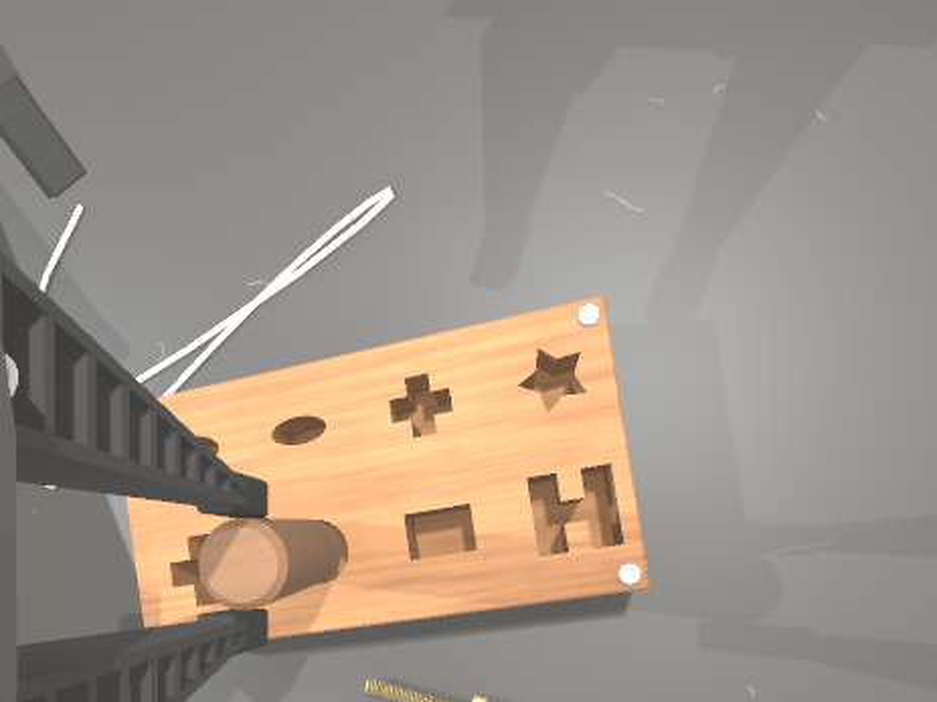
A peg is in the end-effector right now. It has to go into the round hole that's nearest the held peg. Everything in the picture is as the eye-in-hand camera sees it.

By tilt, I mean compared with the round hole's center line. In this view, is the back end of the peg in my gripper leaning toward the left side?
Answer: No

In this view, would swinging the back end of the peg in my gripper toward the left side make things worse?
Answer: No

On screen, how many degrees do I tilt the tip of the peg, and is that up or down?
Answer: 2°, down

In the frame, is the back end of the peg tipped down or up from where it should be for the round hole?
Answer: down
